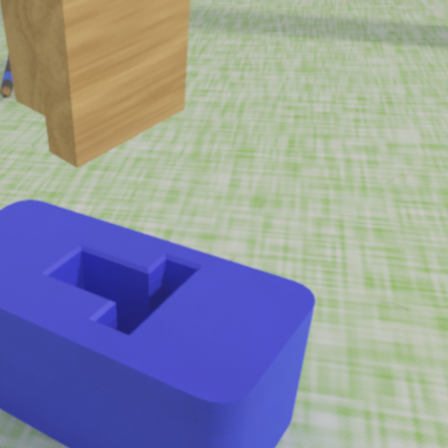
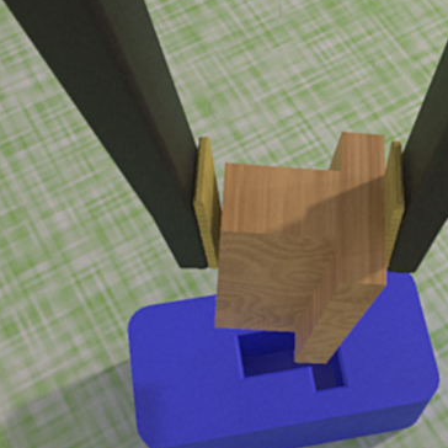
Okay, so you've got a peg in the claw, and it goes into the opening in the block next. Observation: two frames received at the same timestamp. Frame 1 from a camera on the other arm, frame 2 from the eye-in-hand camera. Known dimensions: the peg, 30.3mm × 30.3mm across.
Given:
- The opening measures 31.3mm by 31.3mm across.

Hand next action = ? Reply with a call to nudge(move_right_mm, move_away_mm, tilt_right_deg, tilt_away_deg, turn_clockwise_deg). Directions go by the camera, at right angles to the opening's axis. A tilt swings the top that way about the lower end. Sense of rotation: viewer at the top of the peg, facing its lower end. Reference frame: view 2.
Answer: nudge(4.4, 1.8, -6, 6, -11)
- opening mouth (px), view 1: (112, 277)
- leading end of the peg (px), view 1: (83, 112)
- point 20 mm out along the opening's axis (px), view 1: (108, 206)
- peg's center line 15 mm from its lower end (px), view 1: (78, 41)
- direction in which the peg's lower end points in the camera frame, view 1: [0.05, 0.70, 0.71]
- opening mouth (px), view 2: (288, 347)
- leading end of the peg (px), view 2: (271, 306)
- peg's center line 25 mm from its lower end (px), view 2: (280, 279)
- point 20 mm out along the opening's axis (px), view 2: (287, 326)
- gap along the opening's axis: 42.0 mm
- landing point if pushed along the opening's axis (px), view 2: (274, 353)
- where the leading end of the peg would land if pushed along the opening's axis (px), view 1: (94, 274)
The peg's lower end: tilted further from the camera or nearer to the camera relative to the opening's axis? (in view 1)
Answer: further
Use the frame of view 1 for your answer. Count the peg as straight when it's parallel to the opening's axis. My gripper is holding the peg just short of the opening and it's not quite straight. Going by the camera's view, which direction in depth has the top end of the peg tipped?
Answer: Toward the camera
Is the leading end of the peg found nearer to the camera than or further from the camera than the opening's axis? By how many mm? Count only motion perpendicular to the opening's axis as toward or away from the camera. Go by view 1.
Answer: further, 1.8 mm
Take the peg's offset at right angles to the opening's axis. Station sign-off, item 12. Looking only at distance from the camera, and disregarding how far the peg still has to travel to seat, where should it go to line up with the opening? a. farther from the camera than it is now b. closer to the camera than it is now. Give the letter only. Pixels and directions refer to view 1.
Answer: b
